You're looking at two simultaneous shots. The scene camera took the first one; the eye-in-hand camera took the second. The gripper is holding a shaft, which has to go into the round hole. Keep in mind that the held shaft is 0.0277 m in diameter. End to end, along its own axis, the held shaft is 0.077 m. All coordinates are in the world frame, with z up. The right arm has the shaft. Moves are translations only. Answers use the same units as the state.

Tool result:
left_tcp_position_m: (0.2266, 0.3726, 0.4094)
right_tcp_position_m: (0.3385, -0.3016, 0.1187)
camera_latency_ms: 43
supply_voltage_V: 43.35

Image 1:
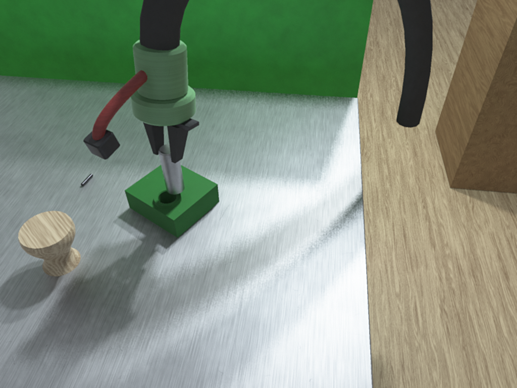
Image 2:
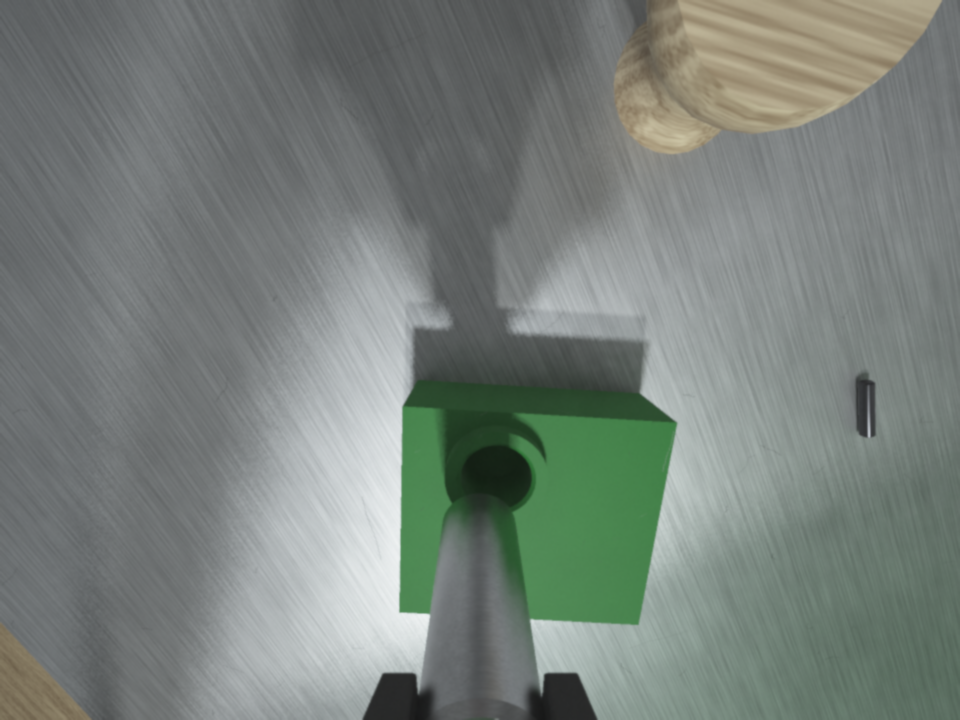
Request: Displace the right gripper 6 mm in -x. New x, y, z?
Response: (0.3325, -0.3016, 0.1187)
